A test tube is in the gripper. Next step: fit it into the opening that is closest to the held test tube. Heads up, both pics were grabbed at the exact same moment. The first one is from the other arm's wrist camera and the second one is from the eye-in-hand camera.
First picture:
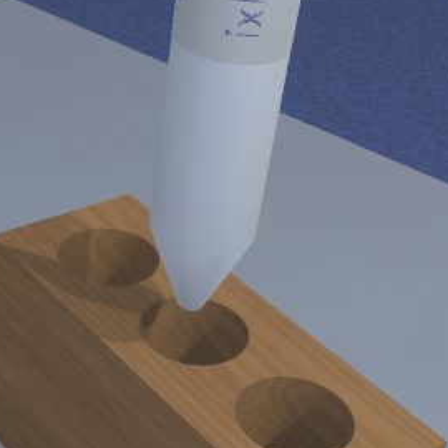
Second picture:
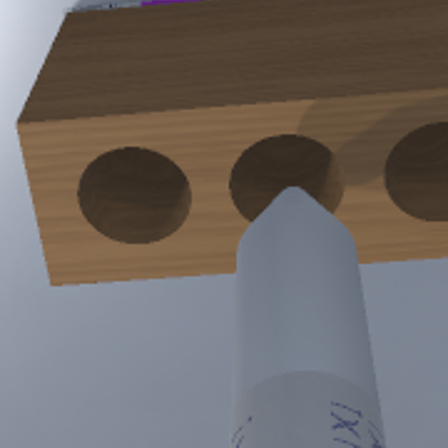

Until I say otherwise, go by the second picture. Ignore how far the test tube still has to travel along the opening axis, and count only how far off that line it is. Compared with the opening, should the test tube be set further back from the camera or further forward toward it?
Further back
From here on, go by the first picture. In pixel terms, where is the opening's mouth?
[193, 329]
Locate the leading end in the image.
[190, 302]
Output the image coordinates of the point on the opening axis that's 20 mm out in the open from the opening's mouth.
[204, 255]
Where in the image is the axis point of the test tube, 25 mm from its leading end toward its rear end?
[205, 207]
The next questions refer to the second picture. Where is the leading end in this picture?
[293, 198]
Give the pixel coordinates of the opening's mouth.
[287, 185]
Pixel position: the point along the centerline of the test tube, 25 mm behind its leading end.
[297, 272]
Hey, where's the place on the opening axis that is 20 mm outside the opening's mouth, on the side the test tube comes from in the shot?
[291, 239]
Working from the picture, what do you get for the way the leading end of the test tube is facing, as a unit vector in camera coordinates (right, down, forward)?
[0.04, -0.41, 0.91]
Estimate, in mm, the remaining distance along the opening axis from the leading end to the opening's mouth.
7.2 mm
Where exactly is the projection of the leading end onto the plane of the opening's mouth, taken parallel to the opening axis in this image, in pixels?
[291, 179]
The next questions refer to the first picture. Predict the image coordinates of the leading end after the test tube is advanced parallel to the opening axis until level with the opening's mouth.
[186, 328]
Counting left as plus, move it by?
-1.7 mm
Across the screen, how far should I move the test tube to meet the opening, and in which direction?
1.7 mm to the right
